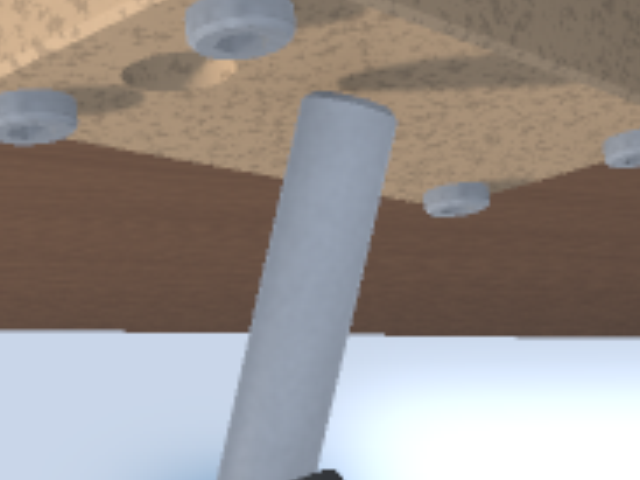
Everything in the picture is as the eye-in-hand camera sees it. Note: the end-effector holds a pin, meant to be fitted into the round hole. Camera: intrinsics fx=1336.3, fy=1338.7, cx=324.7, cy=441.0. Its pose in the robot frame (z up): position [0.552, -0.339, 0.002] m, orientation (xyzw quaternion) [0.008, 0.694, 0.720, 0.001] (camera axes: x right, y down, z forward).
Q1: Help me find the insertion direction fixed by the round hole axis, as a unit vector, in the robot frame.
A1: [0.11, 0.08, -0.99]

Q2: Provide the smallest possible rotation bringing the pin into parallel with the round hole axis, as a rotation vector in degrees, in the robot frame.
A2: [8, -20, -1]

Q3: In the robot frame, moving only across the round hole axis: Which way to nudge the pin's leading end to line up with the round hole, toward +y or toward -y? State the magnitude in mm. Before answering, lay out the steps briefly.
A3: Move to the right ≈ -11.4 mm, along [-0.99, 0.03, -0.10]
Move away from the viewer ≈ -5.2 mm, along [0.02, 1.00, 0.09]
y: -11.4 × 0.03 + -5.2 × 1.0 = -5.5 mm
=> 5.5 mm -y

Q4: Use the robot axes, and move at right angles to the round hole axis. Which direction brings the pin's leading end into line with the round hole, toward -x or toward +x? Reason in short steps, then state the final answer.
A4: Move to the right ≈ -11.4 mm, along [-0.99, 0.03, -0.10]
Move away from the viewer ≈ -5.2 mm, along [0.02, 1.00, 0.09]
x: -11.4 × -0.99 + -5.2 × 0.02 = 11.2 mm
=> +x

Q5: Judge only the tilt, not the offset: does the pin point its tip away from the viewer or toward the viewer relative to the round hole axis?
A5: Toward

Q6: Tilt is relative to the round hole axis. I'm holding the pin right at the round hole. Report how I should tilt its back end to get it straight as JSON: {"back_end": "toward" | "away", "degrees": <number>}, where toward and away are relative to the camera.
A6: {"back_end": "toward", "degrees": 8}

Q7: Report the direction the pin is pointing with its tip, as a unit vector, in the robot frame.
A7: [-0.23, -0.05, -0.97]

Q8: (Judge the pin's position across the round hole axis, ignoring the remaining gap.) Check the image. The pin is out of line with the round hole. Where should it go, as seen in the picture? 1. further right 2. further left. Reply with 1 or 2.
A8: 2

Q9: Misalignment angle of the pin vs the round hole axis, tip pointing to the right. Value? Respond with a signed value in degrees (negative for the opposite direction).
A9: 19

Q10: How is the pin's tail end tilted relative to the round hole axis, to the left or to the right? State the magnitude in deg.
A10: 19° left

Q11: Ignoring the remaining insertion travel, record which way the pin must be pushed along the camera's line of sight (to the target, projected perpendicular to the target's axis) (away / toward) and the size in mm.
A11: Toward, 5.2 mm

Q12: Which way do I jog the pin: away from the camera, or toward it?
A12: toward
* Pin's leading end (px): (351, 102)
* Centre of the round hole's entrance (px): (179, 72)
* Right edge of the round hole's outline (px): (236, 66)
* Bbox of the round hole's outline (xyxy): [121, 51, 236, 91]
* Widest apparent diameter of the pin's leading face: 82 px
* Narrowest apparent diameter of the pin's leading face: 13 px
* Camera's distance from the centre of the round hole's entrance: 9.2 cm
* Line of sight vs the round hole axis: 71°
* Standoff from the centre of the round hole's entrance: 1.7 mm
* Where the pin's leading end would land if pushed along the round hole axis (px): (348, 78)
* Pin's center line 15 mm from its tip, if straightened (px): (376, 314)
